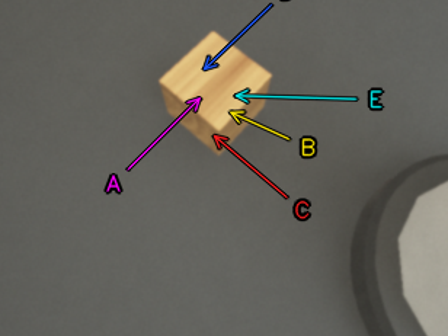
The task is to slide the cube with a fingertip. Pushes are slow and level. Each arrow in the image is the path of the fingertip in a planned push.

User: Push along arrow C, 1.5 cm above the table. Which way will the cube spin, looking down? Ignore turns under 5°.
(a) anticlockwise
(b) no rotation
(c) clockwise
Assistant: c
